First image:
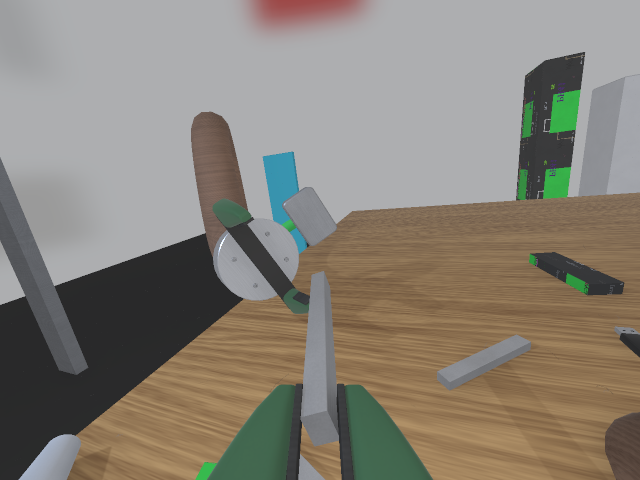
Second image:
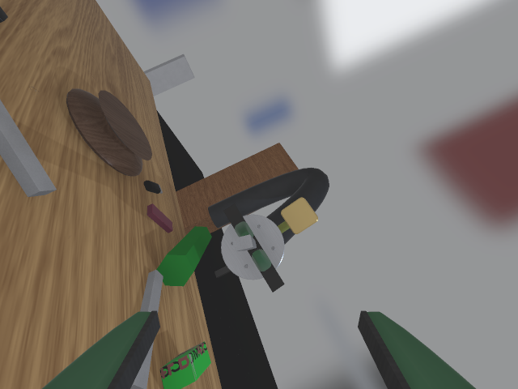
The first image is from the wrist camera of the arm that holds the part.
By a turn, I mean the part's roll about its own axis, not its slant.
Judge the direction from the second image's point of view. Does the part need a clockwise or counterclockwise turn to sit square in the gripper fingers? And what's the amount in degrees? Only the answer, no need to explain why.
counterclockwise, 19.4°
